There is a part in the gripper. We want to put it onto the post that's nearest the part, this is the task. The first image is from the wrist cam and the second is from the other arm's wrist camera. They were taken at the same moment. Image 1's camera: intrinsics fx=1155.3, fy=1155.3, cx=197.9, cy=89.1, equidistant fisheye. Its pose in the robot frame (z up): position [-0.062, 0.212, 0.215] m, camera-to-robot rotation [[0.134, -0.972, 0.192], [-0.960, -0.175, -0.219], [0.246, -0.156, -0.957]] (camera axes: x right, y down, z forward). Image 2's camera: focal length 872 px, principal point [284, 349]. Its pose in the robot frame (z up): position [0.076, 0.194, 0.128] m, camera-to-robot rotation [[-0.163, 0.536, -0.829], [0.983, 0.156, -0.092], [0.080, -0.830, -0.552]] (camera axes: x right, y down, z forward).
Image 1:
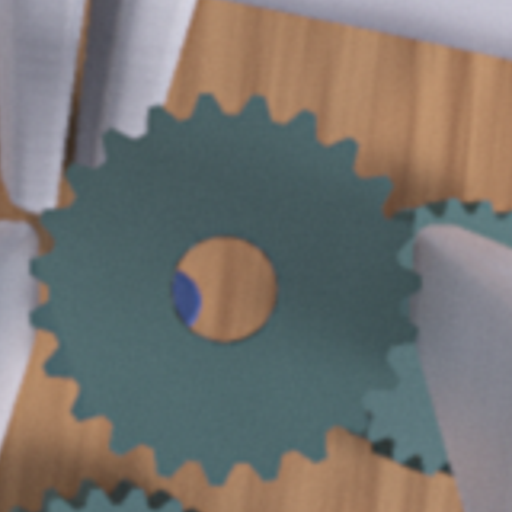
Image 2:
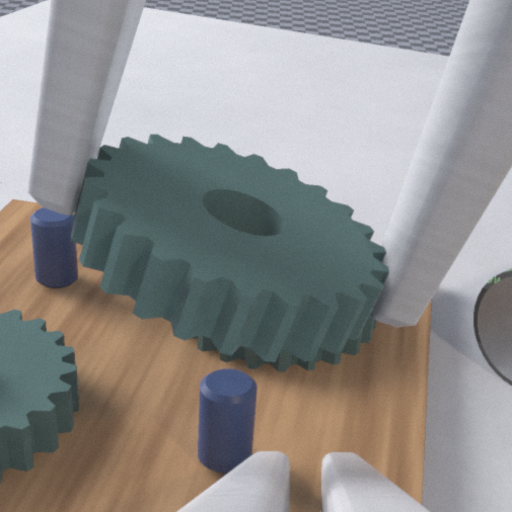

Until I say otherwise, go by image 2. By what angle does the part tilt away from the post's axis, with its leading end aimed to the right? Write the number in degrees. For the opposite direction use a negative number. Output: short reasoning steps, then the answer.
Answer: Leading end at [224, 264]
10 mm back along its center line: [242, 216]
If it were straight, that would be at [226, 212]
The difference has a component of 15.8 px to the right
At about 5.91 px/mm, that's 15.8 / 5.91 = 2.7 mm
Its back end leans asin(2.7 / 10) = 16° that way, so its leading end points to the left
Answer: -16

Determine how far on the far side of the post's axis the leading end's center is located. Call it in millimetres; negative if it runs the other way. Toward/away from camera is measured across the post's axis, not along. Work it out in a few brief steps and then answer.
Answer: Image 2: leading end at [224, 264], post at [228, 382]
Image 1: leading end at [224, 289], post at [170, 302]
Let g be the gap along the axis, d the offset away from image 2's camera, and s the offset to the right in image 2
s ≈ -1.9 mm
In image 2 it looks 20.6 mm out along the axis: 0.81 g + 0.59 d = 20.6
In image 1 it looks -2.6 mm across the axis (down is positive): 0.99 d + 0.16 s = -2.6
Solving: g = 27.1 mm, d = -2.3 mm
Answer: -2.3

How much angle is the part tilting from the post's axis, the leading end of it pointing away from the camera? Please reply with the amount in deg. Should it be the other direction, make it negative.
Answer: +1
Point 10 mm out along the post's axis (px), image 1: [184, 303]
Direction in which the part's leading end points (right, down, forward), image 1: [0.02, 0.17, 0.99]
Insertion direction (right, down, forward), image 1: [-0.25, 0.16, 0.96]
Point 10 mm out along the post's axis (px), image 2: [231, 339]
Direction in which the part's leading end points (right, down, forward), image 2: [-0.34, 0.77, 0.53]
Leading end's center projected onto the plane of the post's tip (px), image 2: [218, 388]
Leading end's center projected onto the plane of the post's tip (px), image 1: [180, 287]
